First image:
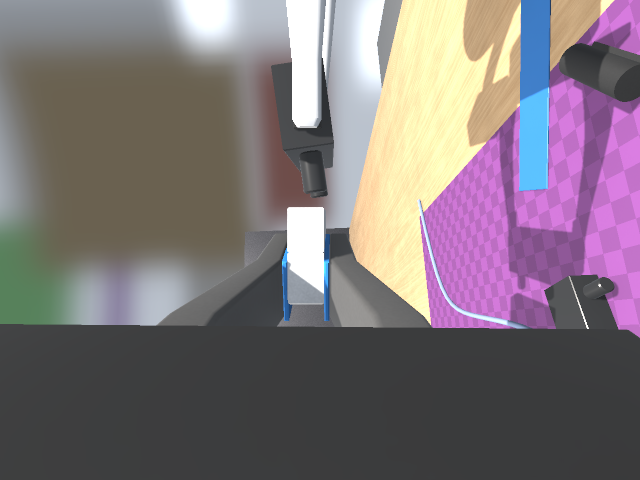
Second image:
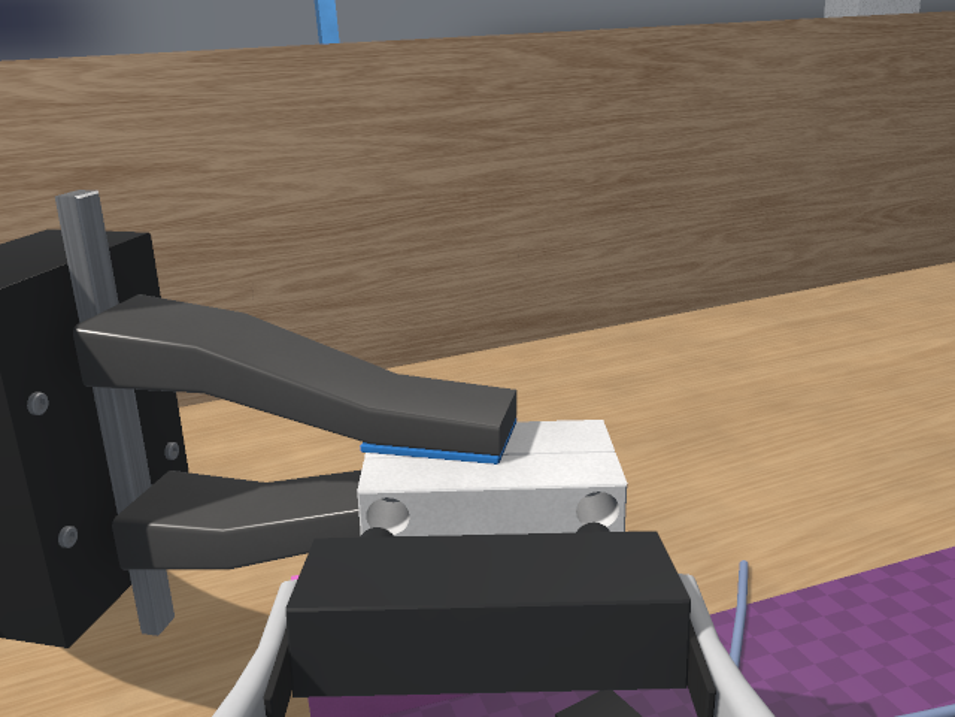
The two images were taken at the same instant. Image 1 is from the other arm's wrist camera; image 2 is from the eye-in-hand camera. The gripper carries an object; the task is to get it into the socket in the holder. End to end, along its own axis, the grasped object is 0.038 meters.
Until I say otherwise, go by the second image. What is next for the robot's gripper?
Tilt the object's rear end 8 degrees further from the camera, pivoting on its leading end. Move the object 2 mm to the right and 3 mm nearer to the camera. Then push it straight in.
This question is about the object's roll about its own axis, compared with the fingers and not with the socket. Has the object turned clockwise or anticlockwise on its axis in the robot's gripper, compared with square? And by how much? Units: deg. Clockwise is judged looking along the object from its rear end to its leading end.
0 degrees
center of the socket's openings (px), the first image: [310, 209]
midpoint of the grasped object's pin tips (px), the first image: [317, 195]
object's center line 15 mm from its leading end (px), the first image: [312, 155]
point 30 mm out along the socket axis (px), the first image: [310, 130]
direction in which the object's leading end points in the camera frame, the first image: [0.14, 0.99, 0.07]
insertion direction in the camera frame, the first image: [0.00, 1.00, 0.07]
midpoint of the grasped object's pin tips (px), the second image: [485, 541]
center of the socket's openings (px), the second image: [493, 513]
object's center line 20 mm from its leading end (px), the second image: [487, 591]
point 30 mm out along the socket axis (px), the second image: [500, 607]
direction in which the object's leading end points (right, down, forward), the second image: [-0.01, -0.23, 0.97]
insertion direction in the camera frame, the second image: [-0.02, -0.36, 0.93]
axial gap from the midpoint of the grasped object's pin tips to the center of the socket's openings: 5 mm
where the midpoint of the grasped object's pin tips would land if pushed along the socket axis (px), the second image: [484, 526]
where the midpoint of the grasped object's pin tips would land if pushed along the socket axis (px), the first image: [317, 209]
